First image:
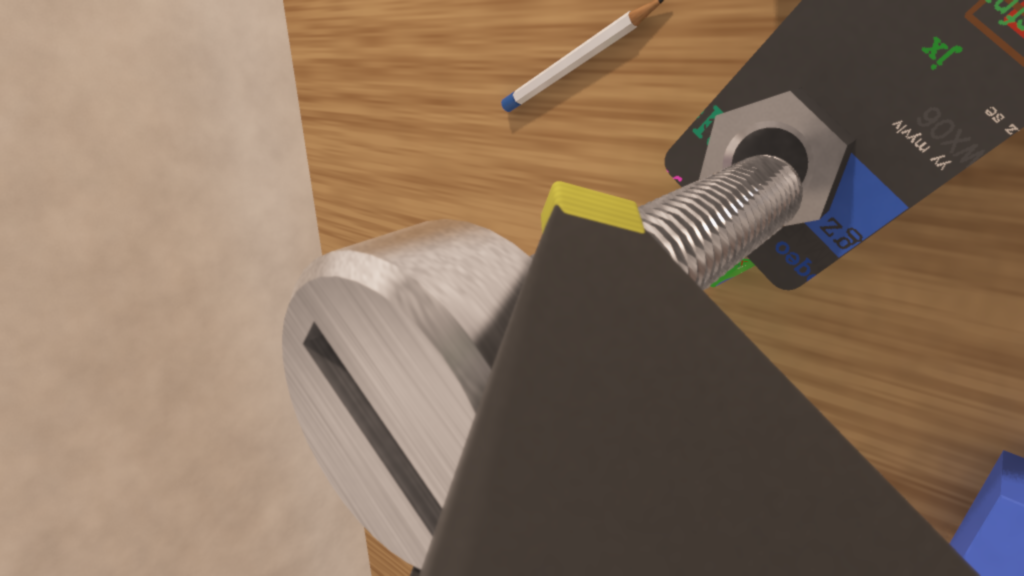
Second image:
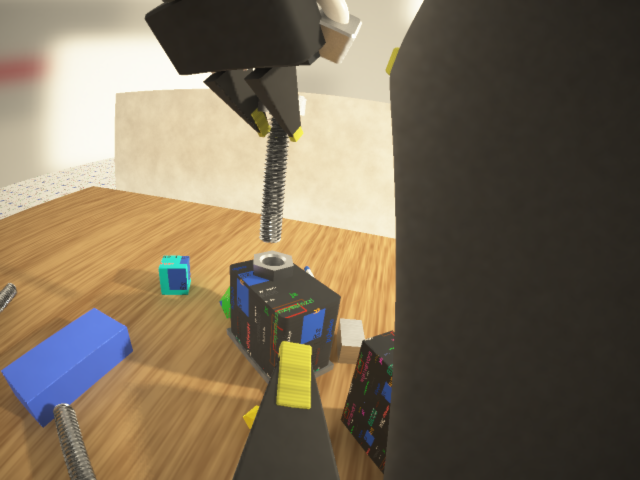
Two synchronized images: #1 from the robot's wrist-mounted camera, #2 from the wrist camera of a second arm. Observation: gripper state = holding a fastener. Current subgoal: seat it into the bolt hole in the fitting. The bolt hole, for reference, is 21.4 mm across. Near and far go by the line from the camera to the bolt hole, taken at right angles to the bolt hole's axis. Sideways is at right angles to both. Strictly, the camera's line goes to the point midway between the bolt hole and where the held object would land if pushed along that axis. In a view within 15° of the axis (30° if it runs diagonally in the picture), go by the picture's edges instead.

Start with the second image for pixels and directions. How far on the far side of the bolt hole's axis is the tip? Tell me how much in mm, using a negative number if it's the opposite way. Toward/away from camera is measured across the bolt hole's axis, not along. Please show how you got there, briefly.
The second image: tip at (270, 239), bolt hole at (273, 259)
The first image: tip at (762, 192), bolt hole at (766, 166)
Let g be the gap along the axis, d the offset away from the second image's camera, and s the offset to the right in the second image
s ≈ -4.1 mm
In the second image it looks 18.1 mm out along the axis: 0.9 g + 0.44 d = 18.1
In the first image it looks 3.6 mm out along the axis: 0.33 g + 0.9 d - 0.28 s = 3.6
Solving: g = 22.9 mm, d = -5.7 mm
So: -5.7
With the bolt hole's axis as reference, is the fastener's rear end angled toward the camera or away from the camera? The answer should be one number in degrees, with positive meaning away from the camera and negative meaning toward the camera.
0
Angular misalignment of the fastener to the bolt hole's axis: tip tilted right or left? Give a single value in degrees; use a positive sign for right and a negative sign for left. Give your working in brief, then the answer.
Tip at (270, 239)
50 mm back along its center line: (274, 184)
If it were straight, that would be at (274, 184)
The difference has a component of 0.0 px left
At about 1.19 px/mm, that's 0.0 / 1.19 = 0.0 mm
Its rear end leans asin(0.0 / 50) = 0° that way
So: 0
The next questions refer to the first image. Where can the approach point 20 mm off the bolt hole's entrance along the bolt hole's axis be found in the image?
(741, 178)
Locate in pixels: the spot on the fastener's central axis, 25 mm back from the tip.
(726, 214)
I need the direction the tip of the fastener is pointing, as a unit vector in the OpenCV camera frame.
[0.63, -0.32, 0.71]
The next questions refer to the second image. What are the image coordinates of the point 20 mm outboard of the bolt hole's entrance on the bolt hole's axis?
(274, 240)
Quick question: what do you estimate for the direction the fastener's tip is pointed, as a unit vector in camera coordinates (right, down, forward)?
[-0.12, 0.92, 0.37]
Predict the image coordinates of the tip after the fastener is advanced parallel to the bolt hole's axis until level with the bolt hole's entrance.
(268, 262)
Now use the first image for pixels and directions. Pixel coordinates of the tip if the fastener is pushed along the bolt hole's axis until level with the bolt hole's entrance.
(789, 176)
